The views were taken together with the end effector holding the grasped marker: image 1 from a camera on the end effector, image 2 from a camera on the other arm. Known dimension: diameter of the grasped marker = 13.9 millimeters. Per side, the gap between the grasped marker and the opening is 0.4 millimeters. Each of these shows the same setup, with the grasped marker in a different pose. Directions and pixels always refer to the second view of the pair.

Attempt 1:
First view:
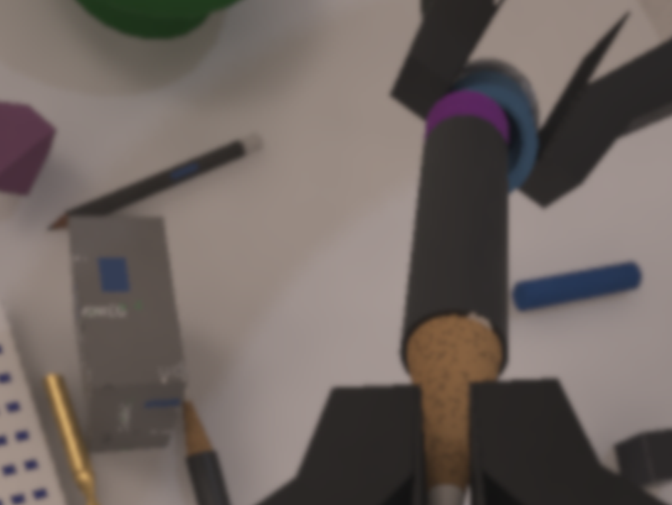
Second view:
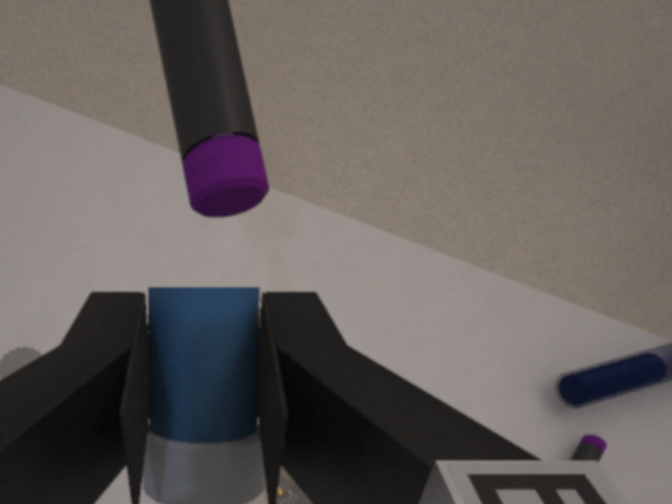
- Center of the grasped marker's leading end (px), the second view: [230, 202]

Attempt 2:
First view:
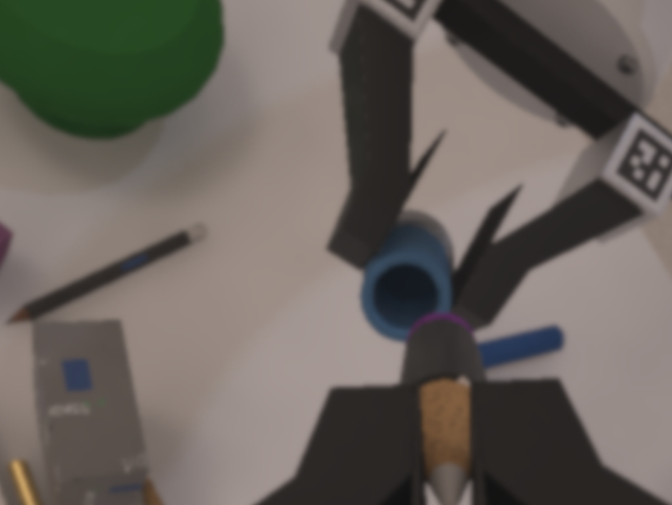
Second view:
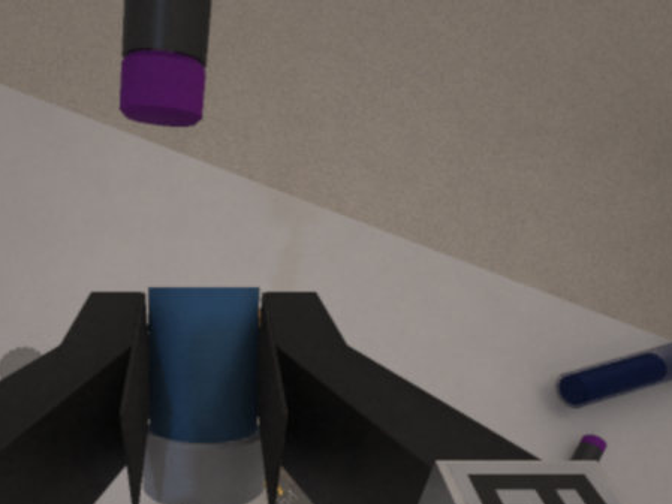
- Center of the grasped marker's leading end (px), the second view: [160, 120]

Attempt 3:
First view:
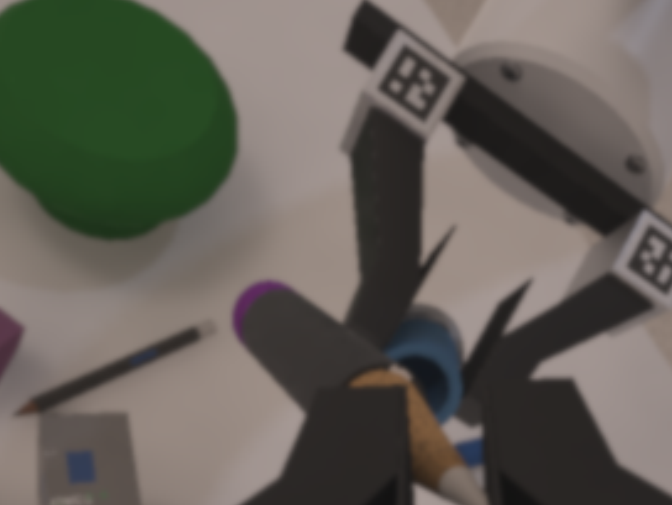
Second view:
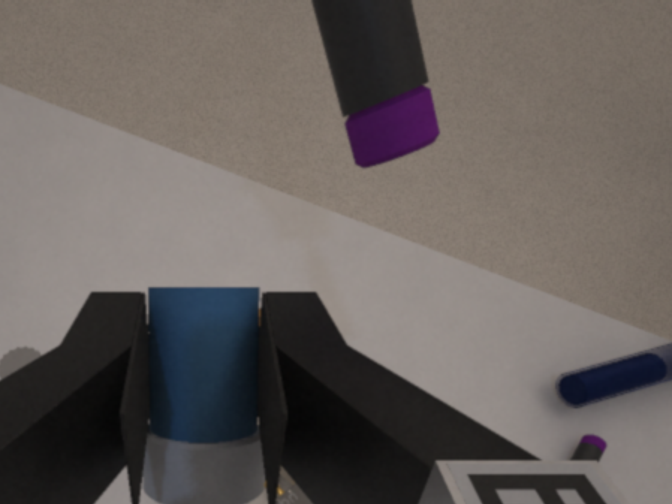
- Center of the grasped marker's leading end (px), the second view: [397, 154]
